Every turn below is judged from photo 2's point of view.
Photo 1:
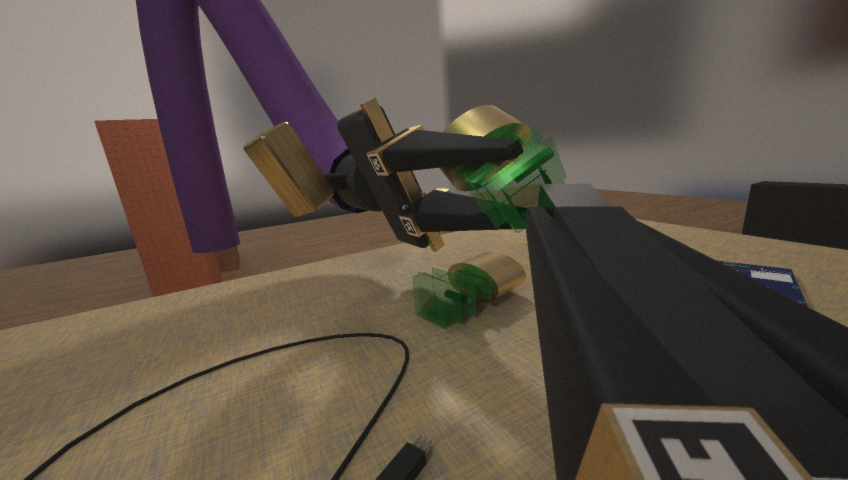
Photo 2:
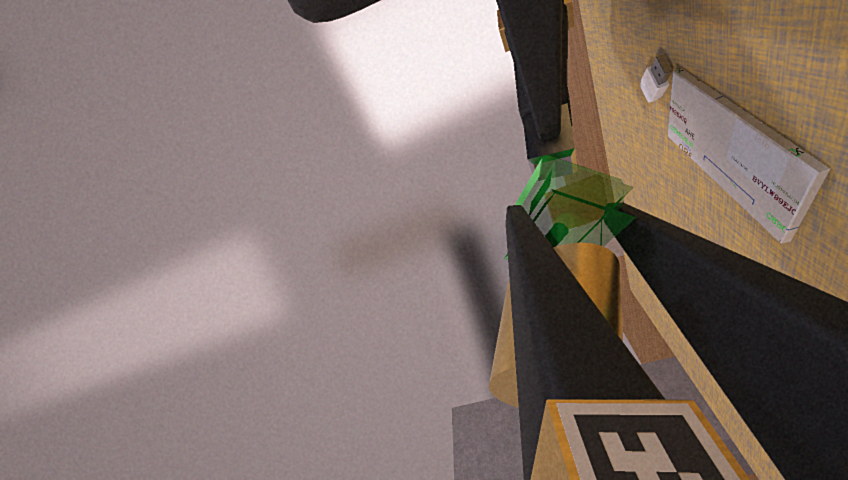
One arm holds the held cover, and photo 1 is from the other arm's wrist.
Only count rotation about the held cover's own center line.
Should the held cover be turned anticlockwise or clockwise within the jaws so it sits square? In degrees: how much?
12.9° anticlockwise
